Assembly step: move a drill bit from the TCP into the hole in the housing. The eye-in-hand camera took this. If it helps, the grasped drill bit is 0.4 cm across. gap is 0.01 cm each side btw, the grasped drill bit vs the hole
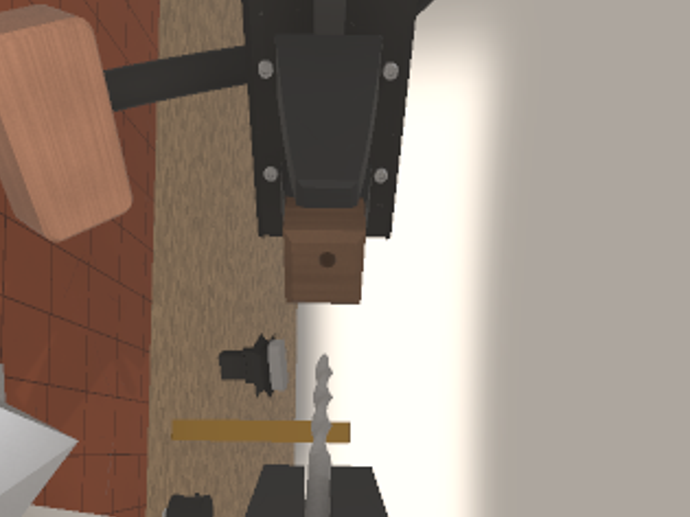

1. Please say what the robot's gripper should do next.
Tilt the drill bit's tail end 13.0 deg away from the camera, pivoting on its leading end. Shift the drill bit 11 mm toward the camera. Then push it straight in.
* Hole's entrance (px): [327, 260]
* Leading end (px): [324, 361]
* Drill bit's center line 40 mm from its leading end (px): [319, 475]
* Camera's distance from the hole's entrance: 14.8 cm
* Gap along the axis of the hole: 24 mm
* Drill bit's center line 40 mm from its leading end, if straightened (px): [323, 510]
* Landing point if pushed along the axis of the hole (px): [325, 296]
